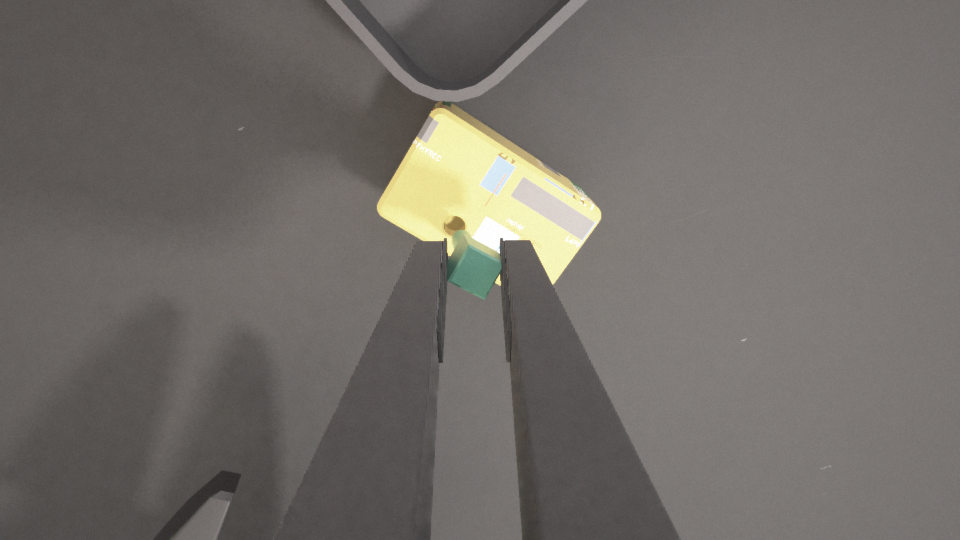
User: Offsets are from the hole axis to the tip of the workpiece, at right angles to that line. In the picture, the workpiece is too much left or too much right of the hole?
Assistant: Too much right

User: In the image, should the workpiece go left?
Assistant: Yes

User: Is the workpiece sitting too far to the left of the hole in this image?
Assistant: No

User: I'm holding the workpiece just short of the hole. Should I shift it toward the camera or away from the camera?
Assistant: I should shift it toward the camera.

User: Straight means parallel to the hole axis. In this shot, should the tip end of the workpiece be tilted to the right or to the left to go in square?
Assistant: It should be tilted to the right.

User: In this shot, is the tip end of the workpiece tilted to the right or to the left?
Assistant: It's tilted to the left.

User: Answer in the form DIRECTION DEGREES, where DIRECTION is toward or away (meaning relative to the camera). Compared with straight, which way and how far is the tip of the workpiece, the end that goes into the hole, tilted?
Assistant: away 5

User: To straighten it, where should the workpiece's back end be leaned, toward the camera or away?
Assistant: It should be leaned away from the camera.

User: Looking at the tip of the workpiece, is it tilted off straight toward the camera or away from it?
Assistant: Away
